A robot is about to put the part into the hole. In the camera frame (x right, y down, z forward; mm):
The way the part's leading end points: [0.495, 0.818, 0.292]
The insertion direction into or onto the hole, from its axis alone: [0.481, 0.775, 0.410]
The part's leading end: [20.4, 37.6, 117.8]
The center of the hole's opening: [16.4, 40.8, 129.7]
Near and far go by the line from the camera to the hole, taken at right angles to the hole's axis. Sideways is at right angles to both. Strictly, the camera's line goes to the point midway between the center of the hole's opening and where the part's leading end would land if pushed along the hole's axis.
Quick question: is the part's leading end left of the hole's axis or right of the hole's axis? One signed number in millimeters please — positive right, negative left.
4.5

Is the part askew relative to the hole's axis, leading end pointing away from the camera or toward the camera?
Toward

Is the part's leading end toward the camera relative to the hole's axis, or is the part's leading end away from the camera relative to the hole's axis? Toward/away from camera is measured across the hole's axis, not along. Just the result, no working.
Toward
